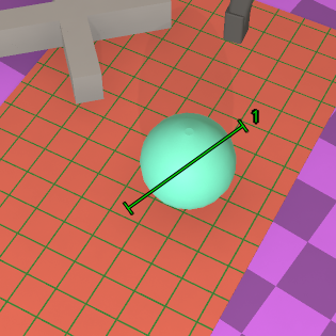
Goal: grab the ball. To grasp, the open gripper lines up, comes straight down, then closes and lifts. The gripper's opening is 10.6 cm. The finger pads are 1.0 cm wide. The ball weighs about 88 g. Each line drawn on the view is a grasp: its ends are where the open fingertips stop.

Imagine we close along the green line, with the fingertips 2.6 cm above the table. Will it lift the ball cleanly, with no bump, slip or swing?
Yes
